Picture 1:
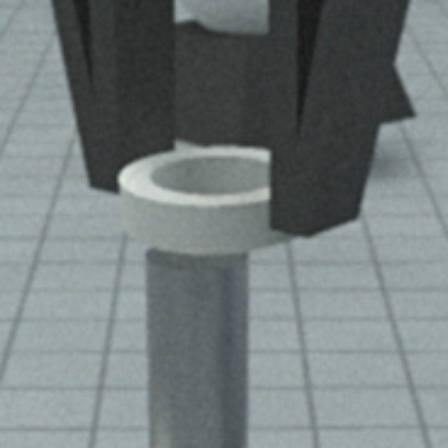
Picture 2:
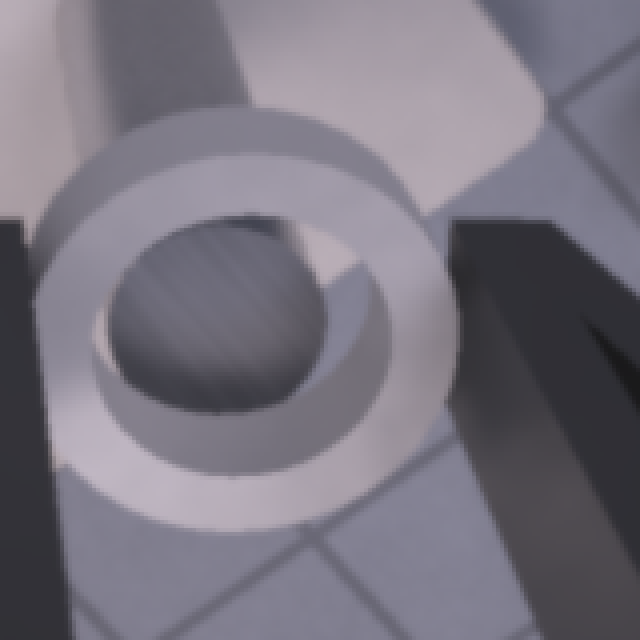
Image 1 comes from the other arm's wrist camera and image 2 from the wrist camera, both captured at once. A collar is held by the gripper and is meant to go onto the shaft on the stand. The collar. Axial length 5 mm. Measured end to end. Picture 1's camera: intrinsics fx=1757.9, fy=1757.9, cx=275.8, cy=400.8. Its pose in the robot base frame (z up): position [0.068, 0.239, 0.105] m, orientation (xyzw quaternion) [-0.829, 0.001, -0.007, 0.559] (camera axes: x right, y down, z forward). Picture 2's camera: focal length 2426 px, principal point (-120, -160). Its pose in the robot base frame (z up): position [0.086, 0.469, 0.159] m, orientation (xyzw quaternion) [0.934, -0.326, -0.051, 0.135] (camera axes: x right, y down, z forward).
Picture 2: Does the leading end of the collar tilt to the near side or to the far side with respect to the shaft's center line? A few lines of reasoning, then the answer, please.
If it were straight, the collar would be seen about 28° from end-on
It's seen about 31° from end-on
Its back end leans 31 - 28 = 3° to the far side, so its leading end points to the near side
=> near side

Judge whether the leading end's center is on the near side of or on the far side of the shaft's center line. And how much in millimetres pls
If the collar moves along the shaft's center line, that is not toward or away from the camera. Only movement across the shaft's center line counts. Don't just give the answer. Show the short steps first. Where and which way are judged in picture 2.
Picture 2: leading end at (226, 290), shaft at (217, 326)
Picture 1: leading end at (217, 223), shaft at (197, 254)
Let g be the gap along the axis, d the offset away from picture 2's camera, and s the offset to the right in picture 2
s ≈ 0.9 mm
In picture 2 it looks -1.5 mm out along the axis: 0.48 g + 0.88 d - 0.01 s = -1.5
In picture 1 it looks 3.3 mm out along the axis: 0.96 g - 0.27 d - 0.12 s = 3.3
Solving: g = 2.7 mm, d = -3.1 mm
=> near side, 3.1 mm
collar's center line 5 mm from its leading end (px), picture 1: (216, 177)
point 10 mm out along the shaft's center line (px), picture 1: (196, 160)
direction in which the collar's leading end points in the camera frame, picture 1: [0.02, 0.91, 0.42]
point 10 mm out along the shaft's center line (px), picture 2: (245, 431)
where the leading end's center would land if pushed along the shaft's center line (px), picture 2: (219, 265)
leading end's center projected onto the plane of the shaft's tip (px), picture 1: (217, 247)
